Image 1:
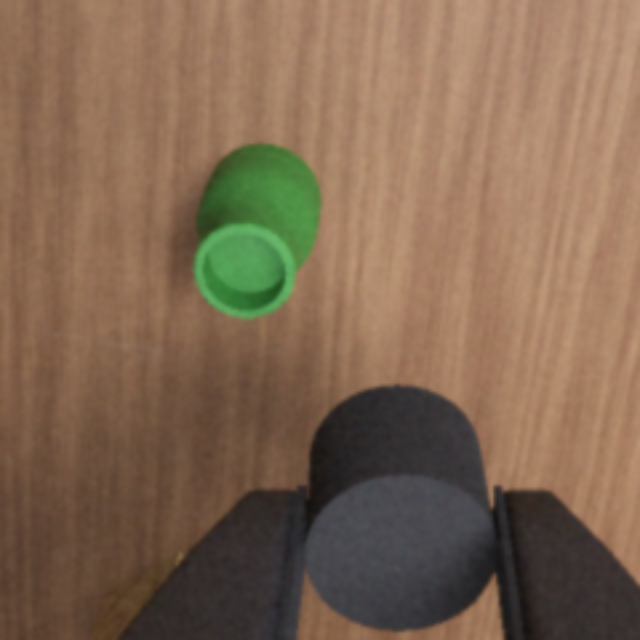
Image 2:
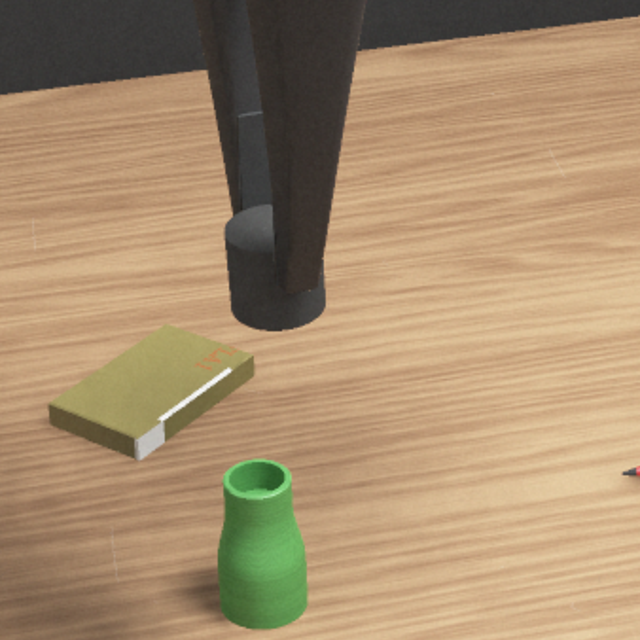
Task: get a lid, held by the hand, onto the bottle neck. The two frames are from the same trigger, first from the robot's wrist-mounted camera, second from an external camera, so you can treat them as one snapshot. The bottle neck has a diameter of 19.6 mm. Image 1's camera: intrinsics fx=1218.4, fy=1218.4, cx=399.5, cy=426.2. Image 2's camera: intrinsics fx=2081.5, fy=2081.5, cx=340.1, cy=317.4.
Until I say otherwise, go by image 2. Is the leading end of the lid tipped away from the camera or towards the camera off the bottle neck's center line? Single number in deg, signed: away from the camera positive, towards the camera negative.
2
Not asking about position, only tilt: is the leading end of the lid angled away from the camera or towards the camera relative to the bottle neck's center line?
Away
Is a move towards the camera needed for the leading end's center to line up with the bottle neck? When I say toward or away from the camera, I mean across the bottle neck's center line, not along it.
No
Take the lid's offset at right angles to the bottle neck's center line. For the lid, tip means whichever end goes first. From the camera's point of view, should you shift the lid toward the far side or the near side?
The far side
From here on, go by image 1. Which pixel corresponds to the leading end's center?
x=395, y=458
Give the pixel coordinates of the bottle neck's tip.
x=244, y=272
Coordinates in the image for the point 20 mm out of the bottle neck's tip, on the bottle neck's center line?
x=233, y=313
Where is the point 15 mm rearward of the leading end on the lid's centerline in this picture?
x=399, y=519
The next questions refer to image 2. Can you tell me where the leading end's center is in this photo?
x=278, y=306
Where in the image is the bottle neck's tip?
x=257, y=477
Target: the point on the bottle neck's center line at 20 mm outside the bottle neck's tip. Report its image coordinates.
x=253, y=419
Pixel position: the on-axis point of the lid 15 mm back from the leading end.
x=274, y=255
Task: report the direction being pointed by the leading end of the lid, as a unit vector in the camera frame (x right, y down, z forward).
[0.05, 0.84, 0.54]
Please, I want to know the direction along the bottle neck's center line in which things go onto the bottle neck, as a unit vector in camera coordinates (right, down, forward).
[0.03, 0.86, 0.51]
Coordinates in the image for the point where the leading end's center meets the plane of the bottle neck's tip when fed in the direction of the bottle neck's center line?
x=289, y=532
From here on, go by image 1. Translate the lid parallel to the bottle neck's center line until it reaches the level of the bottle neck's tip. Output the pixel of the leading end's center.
x=391, y=272
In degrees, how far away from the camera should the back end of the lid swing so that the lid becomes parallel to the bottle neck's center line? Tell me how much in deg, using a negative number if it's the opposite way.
-2
